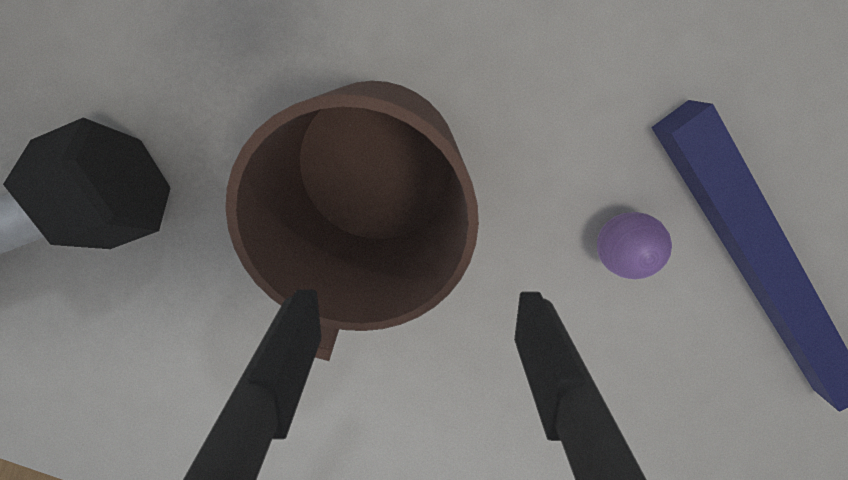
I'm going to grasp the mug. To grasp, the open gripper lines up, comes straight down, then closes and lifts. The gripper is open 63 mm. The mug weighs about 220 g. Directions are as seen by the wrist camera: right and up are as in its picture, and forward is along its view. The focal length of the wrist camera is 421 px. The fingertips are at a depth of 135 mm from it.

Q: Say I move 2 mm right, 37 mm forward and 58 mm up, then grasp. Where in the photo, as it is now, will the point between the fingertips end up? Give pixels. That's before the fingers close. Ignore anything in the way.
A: (425, 157)

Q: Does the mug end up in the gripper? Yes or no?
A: Yes

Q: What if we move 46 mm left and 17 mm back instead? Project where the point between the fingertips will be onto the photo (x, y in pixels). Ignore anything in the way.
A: (253, 326)

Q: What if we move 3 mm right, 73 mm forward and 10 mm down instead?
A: (425, 309)
